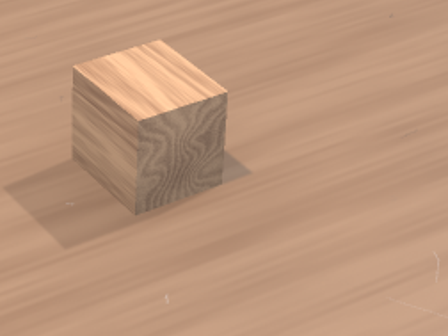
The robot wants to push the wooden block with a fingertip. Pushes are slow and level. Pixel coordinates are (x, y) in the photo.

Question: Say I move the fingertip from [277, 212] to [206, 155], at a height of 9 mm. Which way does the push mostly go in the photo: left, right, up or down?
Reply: left

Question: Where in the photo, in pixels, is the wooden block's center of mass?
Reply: [147, 125]

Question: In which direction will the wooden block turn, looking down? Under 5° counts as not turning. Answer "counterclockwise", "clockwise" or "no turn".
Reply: counterclockwise
